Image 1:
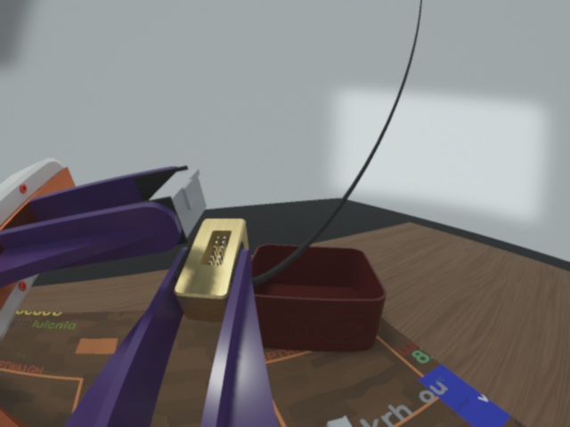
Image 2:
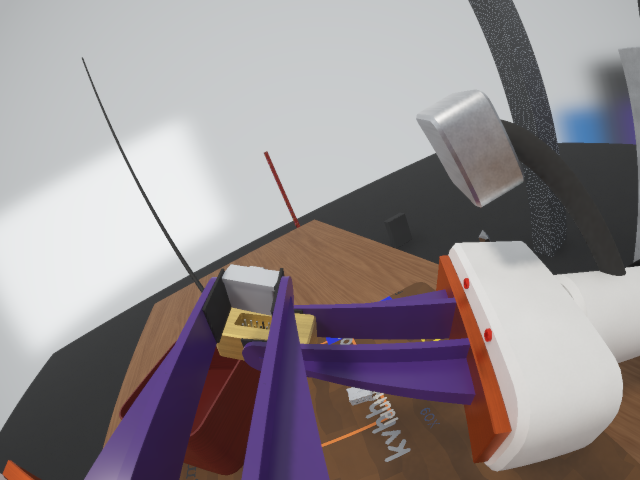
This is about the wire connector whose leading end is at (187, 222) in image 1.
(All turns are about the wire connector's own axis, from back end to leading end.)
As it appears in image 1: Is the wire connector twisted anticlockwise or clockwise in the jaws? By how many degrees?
Clockwise, 14°

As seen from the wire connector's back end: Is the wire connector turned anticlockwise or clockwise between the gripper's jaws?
Clockwise

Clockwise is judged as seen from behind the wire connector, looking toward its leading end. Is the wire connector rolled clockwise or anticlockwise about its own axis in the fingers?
Clockwise

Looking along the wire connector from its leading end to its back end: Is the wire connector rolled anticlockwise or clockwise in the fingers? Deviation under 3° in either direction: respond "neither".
Anticlockwise

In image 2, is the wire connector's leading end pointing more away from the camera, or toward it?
Away
